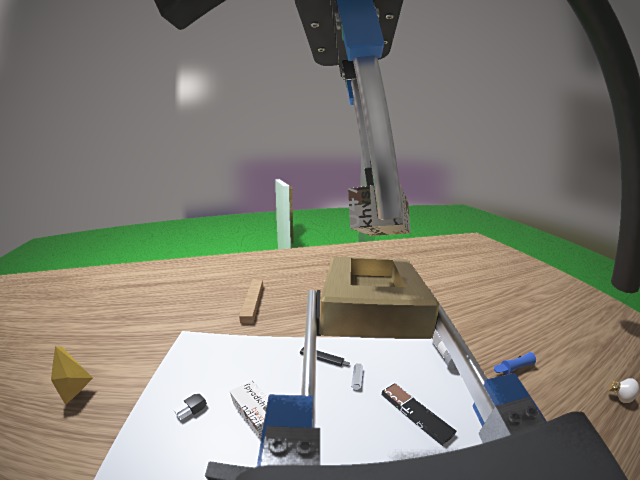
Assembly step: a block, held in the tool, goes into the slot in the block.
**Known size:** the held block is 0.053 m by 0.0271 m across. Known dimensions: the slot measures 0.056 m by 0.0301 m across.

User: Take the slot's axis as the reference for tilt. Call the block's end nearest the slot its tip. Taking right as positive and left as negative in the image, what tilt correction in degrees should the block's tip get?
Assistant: -6.5°
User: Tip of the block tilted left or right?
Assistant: Right
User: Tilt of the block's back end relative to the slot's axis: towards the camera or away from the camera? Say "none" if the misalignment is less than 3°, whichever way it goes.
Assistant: Away
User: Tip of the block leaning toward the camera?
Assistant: Yes
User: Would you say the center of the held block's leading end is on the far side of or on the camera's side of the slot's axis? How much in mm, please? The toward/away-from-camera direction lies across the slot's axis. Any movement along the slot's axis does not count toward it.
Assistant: Camera's side, 3.0 mm
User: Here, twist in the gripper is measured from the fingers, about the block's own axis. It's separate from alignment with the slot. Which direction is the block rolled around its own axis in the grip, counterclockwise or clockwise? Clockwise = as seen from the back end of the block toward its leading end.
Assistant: Clockwise
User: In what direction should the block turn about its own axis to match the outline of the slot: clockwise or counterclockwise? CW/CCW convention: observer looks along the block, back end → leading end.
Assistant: Counterclockwise
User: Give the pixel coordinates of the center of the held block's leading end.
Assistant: (384, 231)
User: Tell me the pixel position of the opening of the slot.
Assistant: (374, 270)
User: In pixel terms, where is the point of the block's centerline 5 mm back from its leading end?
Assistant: (384, 222)
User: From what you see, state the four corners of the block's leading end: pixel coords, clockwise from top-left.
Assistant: (350, 228), (403, 224), (410, 233), (371, 235)
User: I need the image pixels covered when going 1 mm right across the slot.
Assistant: 1.6
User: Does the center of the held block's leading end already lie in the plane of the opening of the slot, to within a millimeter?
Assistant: No
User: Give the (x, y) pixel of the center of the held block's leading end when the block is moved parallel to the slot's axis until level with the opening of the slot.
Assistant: (381, 272)
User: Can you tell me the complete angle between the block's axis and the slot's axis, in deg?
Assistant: 16.0°
